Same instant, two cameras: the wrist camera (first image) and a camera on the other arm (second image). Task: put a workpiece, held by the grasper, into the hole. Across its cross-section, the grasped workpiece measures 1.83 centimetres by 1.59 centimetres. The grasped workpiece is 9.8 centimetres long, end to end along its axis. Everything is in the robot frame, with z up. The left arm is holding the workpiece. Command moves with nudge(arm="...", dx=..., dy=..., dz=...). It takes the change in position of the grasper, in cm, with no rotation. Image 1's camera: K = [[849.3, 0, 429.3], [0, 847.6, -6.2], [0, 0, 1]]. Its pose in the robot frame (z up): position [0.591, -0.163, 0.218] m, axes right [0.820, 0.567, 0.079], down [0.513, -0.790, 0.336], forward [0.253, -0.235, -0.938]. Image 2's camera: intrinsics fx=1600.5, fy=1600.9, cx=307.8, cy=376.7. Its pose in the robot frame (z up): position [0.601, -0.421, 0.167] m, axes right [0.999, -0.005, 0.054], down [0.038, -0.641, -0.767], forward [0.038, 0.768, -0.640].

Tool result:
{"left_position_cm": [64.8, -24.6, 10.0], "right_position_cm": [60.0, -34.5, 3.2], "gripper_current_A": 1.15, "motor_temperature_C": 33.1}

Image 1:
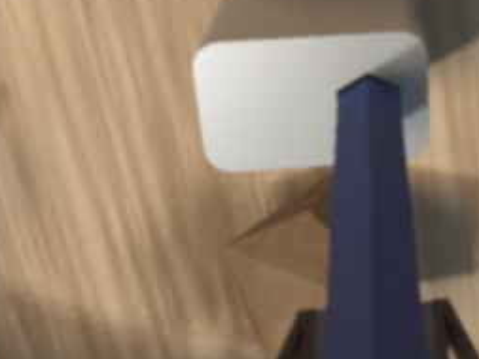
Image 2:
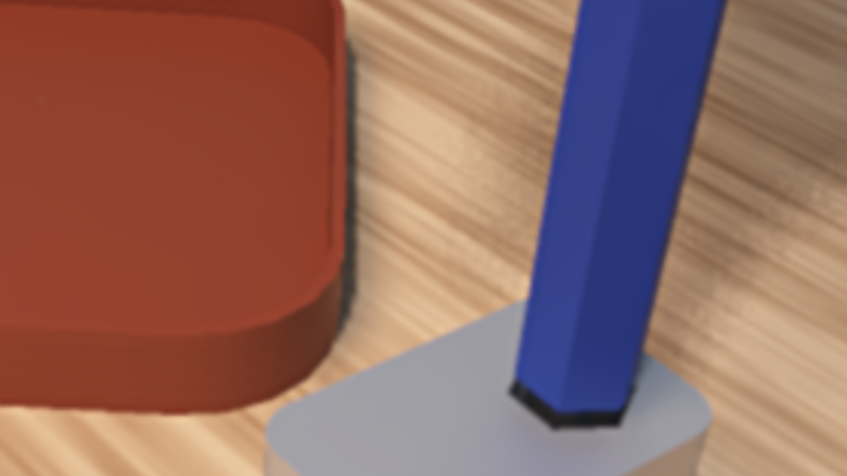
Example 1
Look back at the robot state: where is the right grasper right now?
[60.0, -34.5, 3.2]
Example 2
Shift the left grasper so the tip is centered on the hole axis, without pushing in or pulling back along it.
nudge(arm="left", dx=0.0, dy=0.0, dz=0.0)
